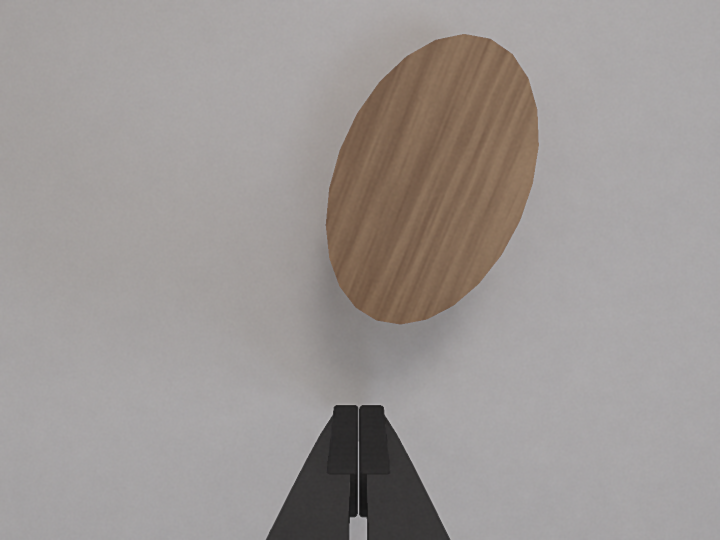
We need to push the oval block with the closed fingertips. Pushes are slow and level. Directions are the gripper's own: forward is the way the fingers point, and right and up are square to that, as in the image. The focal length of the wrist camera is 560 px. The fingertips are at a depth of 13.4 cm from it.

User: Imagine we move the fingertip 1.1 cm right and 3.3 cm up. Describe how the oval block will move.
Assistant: It slides along with almost no turn.

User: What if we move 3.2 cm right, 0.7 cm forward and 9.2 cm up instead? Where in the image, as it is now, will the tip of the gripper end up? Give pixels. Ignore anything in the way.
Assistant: (503, 21)

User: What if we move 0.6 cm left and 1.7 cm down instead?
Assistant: (333, 488)
